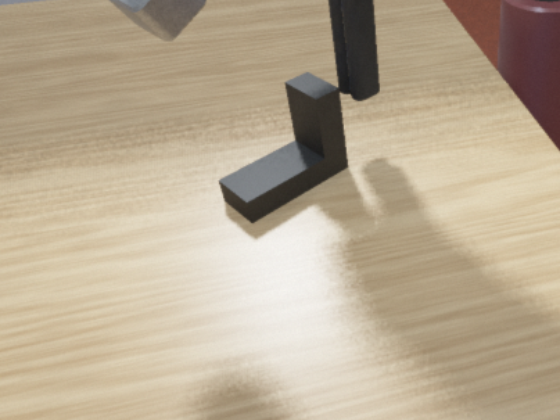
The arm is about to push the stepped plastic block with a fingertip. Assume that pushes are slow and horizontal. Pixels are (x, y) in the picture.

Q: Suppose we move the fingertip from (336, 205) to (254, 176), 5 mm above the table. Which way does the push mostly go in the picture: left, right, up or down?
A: left

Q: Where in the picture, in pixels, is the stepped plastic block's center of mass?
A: (297, 151)

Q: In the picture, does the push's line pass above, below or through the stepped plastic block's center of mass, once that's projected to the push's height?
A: Below it

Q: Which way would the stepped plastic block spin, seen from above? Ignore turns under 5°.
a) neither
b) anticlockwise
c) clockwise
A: c
